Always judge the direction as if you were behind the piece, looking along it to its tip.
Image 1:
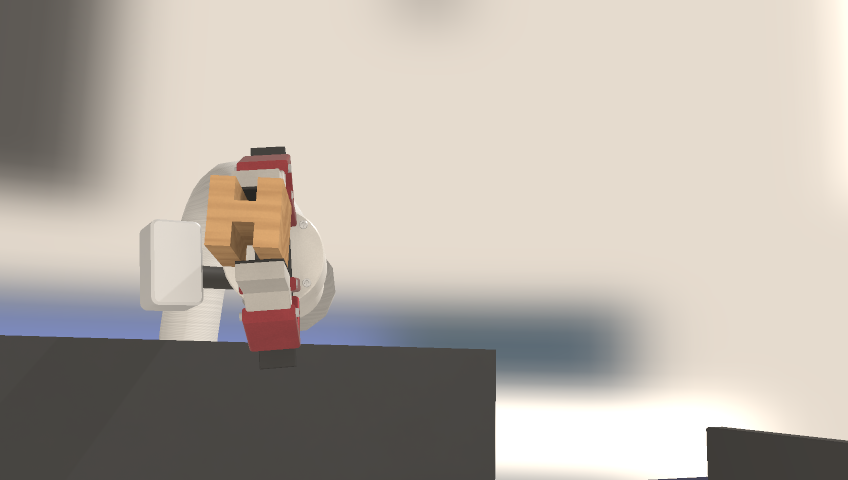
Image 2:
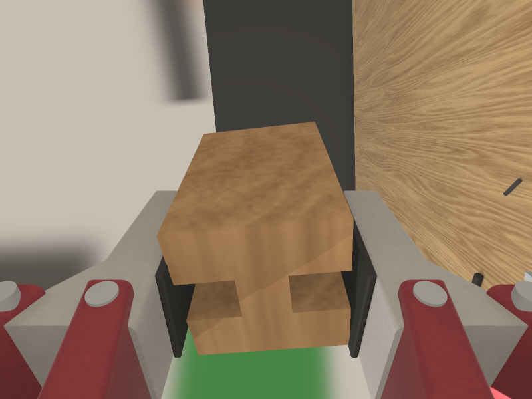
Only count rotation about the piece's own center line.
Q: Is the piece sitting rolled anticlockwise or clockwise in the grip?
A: anticlockwise
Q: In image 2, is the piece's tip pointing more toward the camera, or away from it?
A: away
